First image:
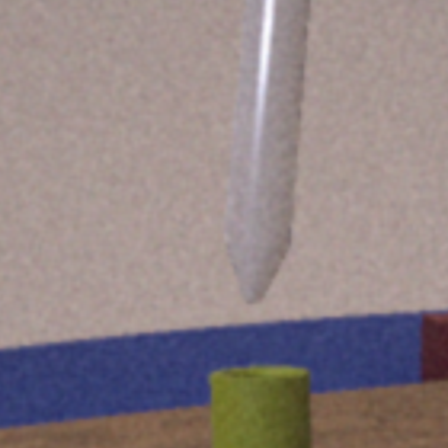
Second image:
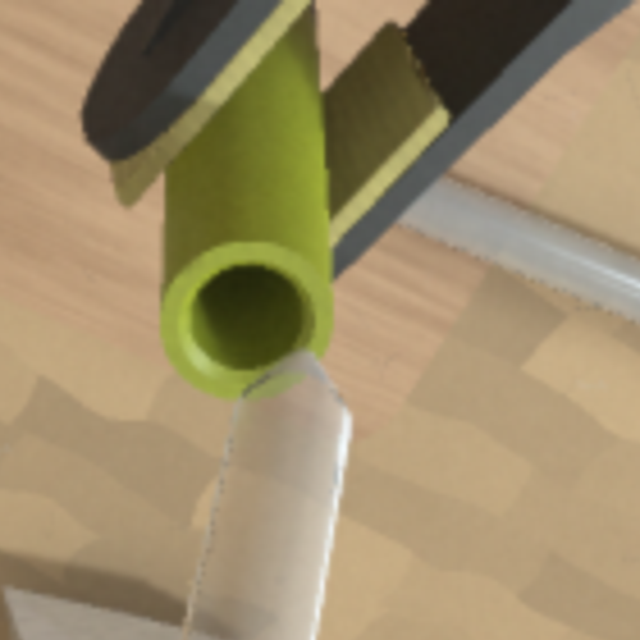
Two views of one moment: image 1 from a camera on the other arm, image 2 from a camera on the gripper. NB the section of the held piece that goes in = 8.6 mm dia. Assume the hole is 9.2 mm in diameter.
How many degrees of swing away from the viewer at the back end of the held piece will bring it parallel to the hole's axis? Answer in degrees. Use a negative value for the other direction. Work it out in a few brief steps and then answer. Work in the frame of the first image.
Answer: If it were straight, the held piece would be seen about 88° from end-on
It's seen about 94° from end-on
Its back end leans 94 - 88 = 6° away from the viewer, so its leading end points toward the viewer
Answer: -6

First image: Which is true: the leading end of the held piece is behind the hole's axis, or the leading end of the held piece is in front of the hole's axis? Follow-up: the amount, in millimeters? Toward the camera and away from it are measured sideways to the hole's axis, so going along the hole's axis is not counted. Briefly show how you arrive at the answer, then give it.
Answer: The first image: leading end at (252, 301), hole at (260, 372)
The second image: leading end at (303, 362), hole at (246, 324)
Let g be the gap along the axis, d the offset away from the first image's camera, and s the offset to the right in the first image
s ≈ -0.7 mm
In the first image it looks 9.2 mm out along the axis: 0.99 g + 0.12 d = 9.2
In the second image it looks 4.2 mm across the axis (right is positive): -0.73 d - 0.69 s = 4.2
Solving: g = 9.9 mm, d = -5.1 mm
Answer: In front, 5.1 mm

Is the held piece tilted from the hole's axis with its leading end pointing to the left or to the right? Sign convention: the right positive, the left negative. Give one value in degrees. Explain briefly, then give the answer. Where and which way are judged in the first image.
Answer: Leading end at (252, 301)
30 mm back along its center line: (270, 82)
If it were straight, that would be at (247, 75)
The difference has a component of 23.5 px to the right
At about 7.63 px/mm, that's 23.5 / 7.63 = 3.1 mm
Its back end leans asin(3.1 / 30) = 6° that way, so its leading end points to the left
Answer: -6
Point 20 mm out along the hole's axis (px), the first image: (256, 226)
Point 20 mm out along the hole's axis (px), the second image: (247, 483)
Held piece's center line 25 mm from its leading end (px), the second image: (260, 580)
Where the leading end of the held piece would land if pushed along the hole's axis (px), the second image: (300, 286)
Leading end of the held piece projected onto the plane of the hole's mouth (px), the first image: (254, 377)

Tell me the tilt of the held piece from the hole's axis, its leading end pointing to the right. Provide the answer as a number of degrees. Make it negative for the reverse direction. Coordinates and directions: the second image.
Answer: 8

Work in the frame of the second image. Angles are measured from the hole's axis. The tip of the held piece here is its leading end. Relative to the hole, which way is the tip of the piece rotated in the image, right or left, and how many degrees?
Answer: Right, 8 degrees
